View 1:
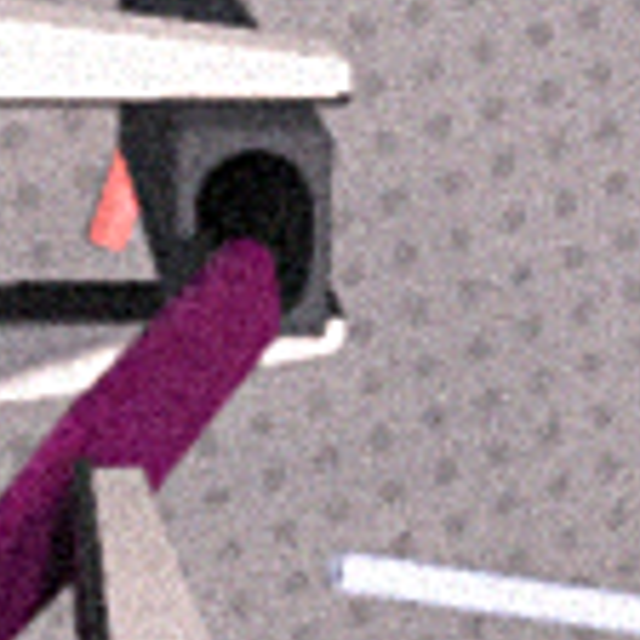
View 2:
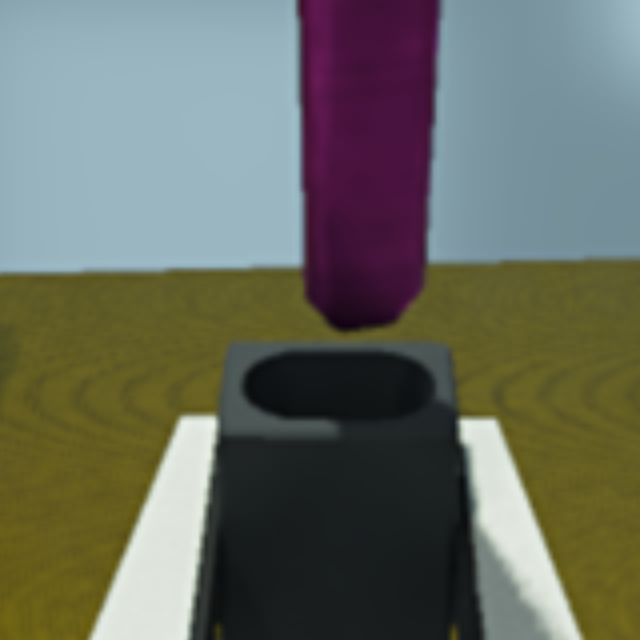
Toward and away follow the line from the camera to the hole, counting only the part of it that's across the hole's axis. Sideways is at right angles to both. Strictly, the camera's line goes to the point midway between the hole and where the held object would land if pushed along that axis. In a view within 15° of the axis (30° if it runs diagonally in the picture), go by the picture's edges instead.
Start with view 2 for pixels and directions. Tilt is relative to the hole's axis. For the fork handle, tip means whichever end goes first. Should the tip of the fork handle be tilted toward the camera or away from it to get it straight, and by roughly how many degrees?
Toward the camera, 22°

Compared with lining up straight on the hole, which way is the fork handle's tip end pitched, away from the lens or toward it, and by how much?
Away from the lens, 22°

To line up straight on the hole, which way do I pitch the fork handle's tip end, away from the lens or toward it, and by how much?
Toward the lens, 22°

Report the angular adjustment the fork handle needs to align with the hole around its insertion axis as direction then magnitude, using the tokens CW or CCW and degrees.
CW 11

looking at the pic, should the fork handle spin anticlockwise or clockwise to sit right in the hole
clockwise

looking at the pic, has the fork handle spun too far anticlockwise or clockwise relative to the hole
anticlockwise

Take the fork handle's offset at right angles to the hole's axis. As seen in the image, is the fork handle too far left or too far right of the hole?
Too far right

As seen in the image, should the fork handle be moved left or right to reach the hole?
Left
